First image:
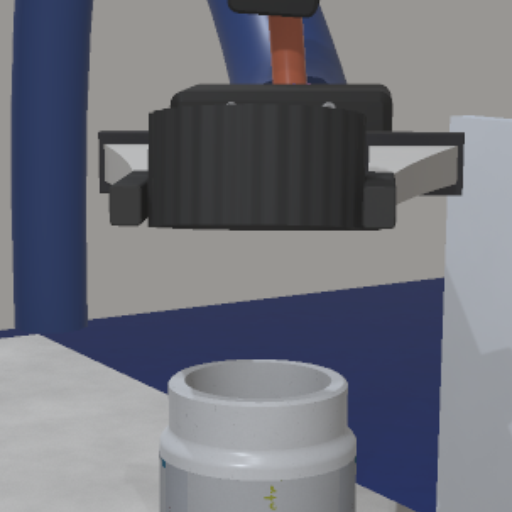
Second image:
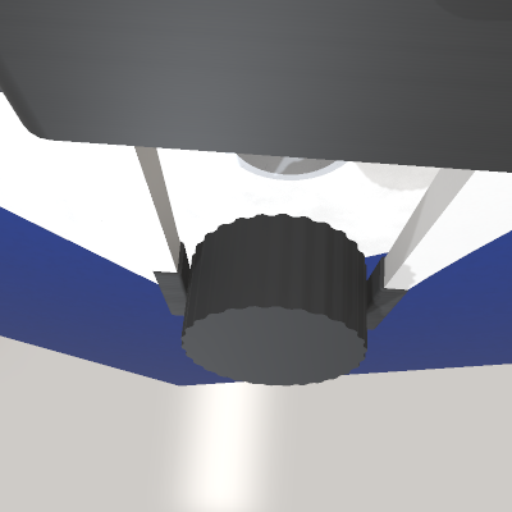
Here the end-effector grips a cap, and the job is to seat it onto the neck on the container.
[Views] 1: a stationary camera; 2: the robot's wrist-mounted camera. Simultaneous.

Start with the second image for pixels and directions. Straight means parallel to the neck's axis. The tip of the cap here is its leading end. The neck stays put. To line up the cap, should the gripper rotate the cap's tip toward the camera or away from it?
Rotate the tip 10° toward the camera.

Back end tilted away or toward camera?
toward

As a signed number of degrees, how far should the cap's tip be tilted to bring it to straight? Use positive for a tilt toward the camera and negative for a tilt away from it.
+10°

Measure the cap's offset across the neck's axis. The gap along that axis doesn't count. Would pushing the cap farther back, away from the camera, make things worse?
Yes

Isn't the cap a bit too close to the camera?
No
